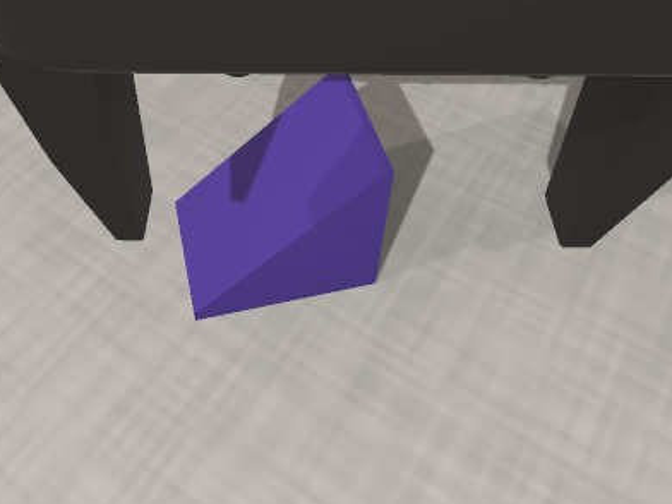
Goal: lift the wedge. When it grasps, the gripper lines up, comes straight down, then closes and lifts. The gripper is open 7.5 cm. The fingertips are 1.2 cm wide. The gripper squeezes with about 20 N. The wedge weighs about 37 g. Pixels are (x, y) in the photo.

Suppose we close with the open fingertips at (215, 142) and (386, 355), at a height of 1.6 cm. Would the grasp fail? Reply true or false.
false
